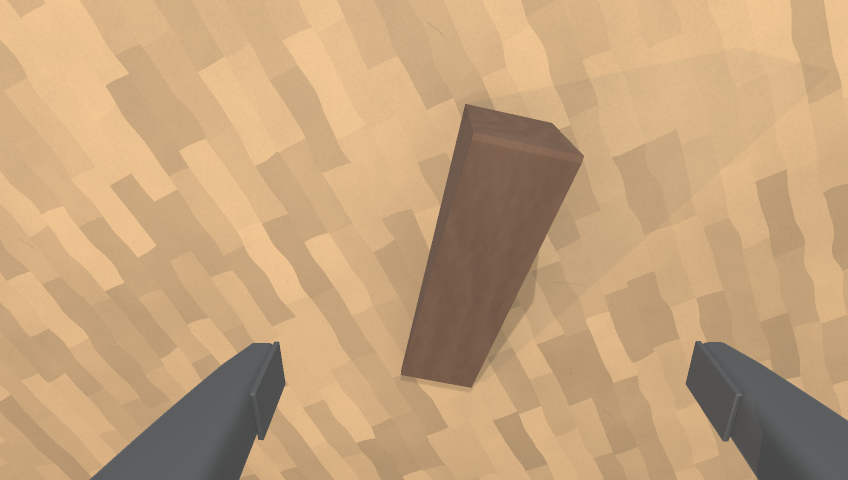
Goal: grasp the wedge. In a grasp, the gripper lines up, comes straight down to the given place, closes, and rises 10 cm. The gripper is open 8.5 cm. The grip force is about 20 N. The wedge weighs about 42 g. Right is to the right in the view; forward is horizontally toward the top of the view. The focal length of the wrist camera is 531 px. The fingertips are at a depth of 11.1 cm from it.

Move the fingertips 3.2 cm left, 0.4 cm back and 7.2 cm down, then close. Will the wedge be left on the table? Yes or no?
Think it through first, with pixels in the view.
Open fingertips: (245, 239) and (496, 237)
Their height above the table: 1.1 cm
Way in: a finger hits the wedge at (506, 246).
Answer: Yes

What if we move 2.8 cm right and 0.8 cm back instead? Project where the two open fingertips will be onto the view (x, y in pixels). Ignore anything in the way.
(417, 395) and (816, 395)

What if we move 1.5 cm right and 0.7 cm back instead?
(355, 391) and (753, 391)
